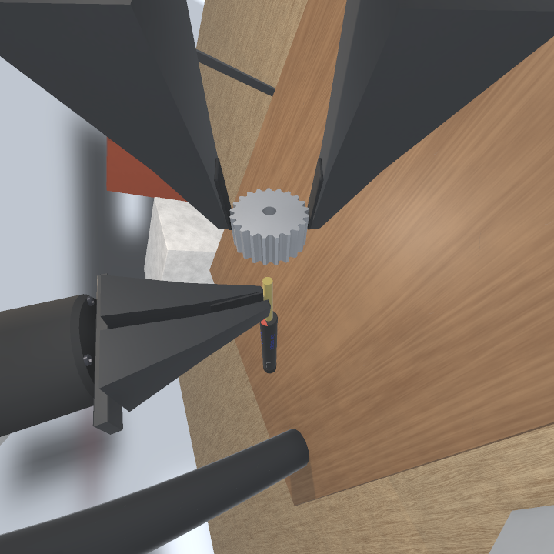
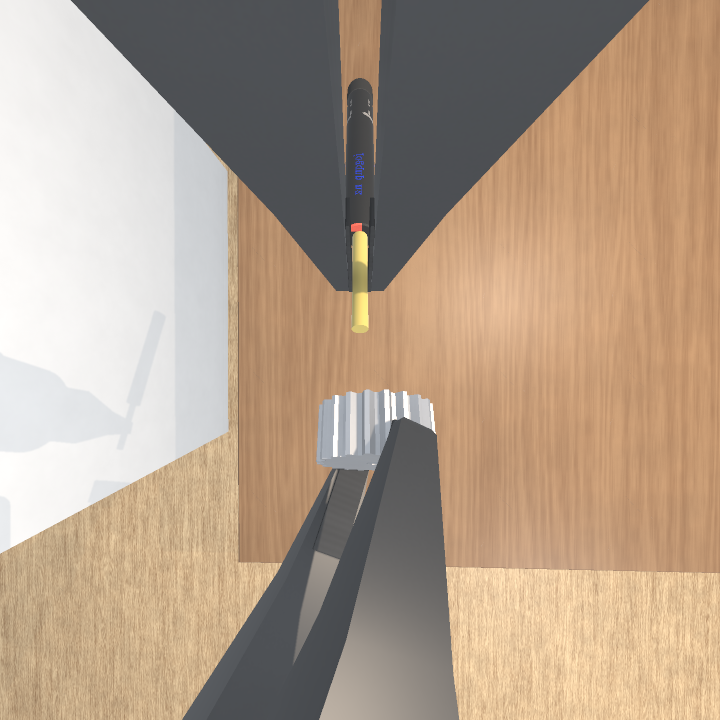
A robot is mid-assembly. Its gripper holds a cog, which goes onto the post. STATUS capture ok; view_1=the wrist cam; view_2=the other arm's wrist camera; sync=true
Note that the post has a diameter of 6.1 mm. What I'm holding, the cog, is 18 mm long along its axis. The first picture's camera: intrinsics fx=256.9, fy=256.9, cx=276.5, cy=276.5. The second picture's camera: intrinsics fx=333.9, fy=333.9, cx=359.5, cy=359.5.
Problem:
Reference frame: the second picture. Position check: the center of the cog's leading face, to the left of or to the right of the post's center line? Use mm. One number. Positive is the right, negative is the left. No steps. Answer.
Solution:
5
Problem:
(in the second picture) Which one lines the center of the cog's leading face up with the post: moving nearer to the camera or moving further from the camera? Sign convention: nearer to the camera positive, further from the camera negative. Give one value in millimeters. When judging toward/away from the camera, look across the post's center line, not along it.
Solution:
4
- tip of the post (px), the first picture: (267, 280)
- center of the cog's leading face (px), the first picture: (269, 238)
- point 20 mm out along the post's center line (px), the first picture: (267, 258)
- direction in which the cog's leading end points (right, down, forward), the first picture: [-0.01, 0.62, 0.78]
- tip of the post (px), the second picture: (360, 329)
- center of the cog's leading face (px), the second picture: (375, 408)
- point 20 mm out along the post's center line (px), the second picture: (360, 380)
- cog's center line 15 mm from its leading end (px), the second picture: (376, 454)
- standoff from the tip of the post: 28 mm
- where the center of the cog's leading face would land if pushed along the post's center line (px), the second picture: (374, 334)
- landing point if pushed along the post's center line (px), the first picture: (270, 272)
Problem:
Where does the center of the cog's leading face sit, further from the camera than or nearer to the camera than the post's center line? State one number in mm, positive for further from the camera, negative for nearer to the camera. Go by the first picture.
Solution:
6
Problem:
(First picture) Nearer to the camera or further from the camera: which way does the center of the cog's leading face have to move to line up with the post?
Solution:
nearer
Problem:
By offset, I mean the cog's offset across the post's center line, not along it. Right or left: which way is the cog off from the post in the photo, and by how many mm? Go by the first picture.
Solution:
Right, 2 mm
